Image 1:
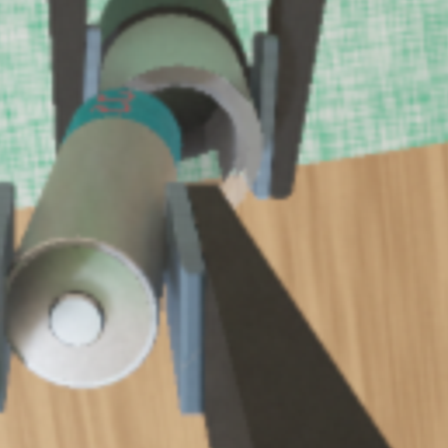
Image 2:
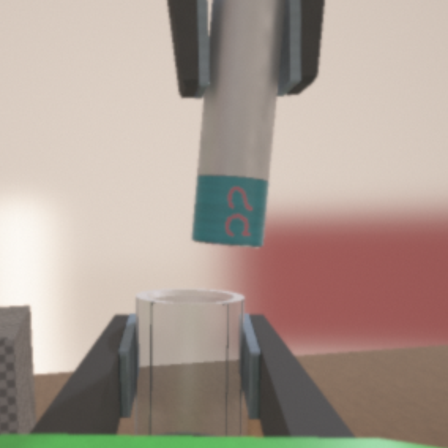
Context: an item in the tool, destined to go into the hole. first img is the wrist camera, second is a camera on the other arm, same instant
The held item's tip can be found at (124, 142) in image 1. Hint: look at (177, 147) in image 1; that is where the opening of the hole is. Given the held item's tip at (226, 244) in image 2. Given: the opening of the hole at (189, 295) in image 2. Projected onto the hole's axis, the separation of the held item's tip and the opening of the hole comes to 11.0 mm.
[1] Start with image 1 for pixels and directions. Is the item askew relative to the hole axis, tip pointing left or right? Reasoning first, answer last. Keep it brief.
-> Tip at (124, 142)
50 mm back along its center line: (77, 315)
If it were straight, that would be at (119, 312)
The difference has a component of 42.3 px left
At about 11.42 px/mm, that's 42.3 / 11.42 = 3.7 mm
Its rear end leans asin(3.7 / 50) = 4° that way, so its tip points right
Answer: Right

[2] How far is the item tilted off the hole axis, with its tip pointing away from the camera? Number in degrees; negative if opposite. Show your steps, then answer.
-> Tip at (124, 142)
50 mm back along its center line: (77, 315)
If it were straight, that would be at (119, 312)
The difference has a component of 2.9 px away from the camera
At about 10.7 px/mm, that's 2.9 / 10.7 = 0.3 mm
Its rear end leans asin(0.3 / 50) = 0° that way
Answer: 0

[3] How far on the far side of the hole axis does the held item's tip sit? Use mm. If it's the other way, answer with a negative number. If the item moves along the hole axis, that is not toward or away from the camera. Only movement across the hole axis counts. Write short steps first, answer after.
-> Image 1: tip at (124, 142), hole at (177, 147)
Image 2: tip at (226, 244), hole at (189, 295)
Let g be the gap along the axis, d the offset away from image 1's camera, and s the offset to the right in image 1
s ≈ -6.8 mm
In image 1 it looks -1.3 mm out along the axis: 0.3 g + 0.95 d + 0.06 s = -1.3
In image 2 it looks 10.4 mm out along the axis: 0.99 g + 0.14 d - 0.02 s = 10.4
Solving: g = 11.0 mm, d = -4.4 mm
Answer: -4.4
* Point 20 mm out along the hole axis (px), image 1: (183, 198)
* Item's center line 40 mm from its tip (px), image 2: (244, 41)
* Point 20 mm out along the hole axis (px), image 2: (190, 199)
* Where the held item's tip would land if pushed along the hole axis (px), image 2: (225, 298)
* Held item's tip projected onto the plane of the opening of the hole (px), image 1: (124, 118)
